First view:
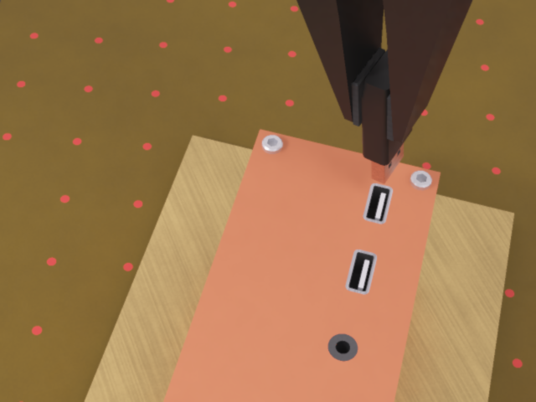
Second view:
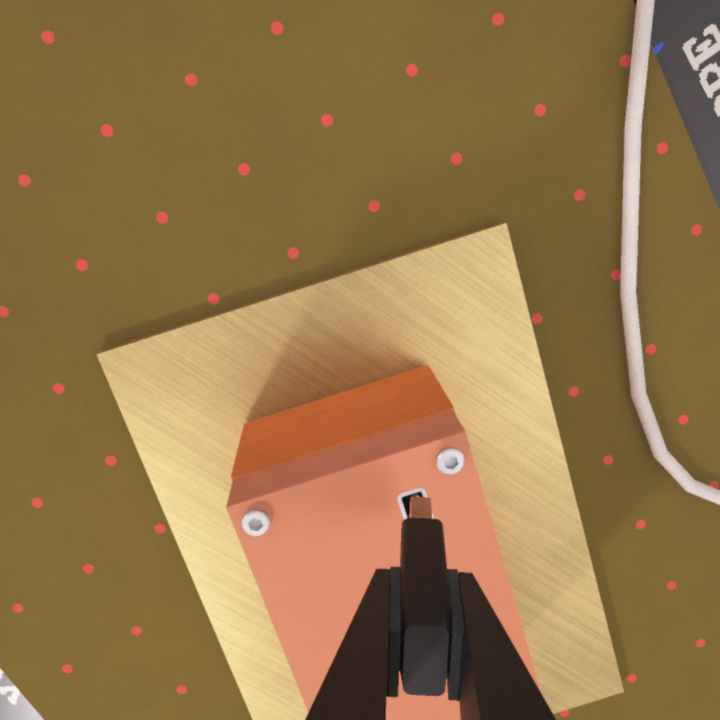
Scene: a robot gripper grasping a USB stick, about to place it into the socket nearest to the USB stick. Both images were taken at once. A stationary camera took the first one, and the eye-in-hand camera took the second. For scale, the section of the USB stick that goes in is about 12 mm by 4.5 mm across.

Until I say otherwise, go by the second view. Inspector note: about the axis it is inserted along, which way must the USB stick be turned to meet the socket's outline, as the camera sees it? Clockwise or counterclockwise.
counterclockwise

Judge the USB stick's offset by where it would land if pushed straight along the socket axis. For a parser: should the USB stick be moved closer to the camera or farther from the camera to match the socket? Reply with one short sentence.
It should be moved farther from the camera.

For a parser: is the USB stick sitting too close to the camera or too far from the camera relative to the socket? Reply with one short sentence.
It is too close to the camera.

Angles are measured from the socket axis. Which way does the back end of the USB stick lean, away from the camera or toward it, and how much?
Away from the camera, 2 degrees.

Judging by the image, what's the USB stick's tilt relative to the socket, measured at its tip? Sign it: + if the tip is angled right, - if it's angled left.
8°
